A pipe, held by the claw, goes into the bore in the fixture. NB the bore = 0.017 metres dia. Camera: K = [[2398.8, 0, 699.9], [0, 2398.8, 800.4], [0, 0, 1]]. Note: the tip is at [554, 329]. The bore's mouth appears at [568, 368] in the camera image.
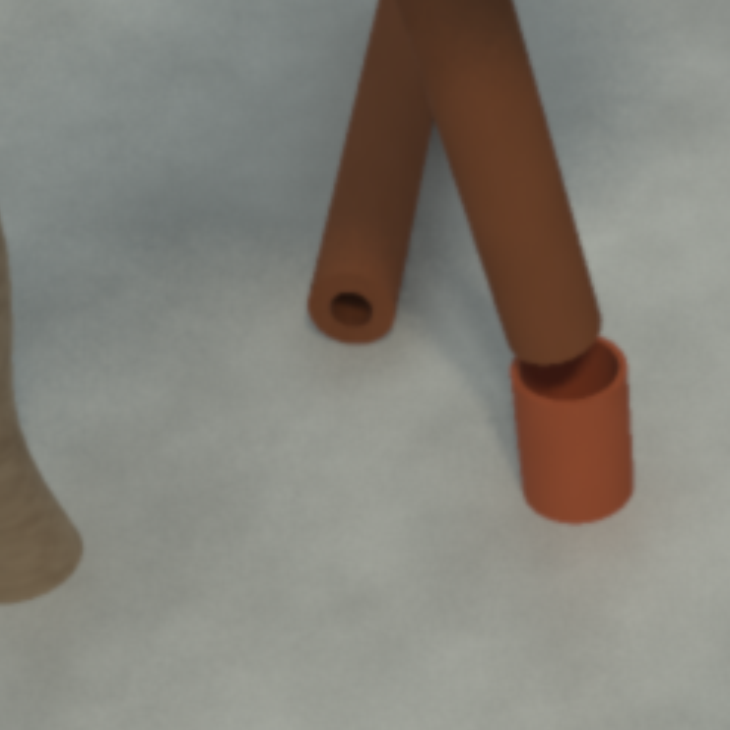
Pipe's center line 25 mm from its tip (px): [519, 214]
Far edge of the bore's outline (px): [566, 336]
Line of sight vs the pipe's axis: 48°
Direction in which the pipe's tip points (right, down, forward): [0.17, 0.57, 0.80]
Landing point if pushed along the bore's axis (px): [557, 361]
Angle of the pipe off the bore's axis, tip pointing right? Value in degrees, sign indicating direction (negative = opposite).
9
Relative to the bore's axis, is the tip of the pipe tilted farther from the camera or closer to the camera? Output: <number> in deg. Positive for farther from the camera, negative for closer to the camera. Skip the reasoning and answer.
4
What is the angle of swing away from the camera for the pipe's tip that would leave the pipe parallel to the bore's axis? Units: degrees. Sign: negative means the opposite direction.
-4
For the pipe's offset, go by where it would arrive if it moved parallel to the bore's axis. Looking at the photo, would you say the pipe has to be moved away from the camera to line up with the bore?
No
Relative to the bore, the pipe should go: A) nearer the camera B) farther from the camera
A
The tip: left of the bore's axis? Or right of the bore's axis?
Left
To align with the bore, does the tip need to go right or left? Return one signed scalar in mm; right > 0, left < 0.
1.9
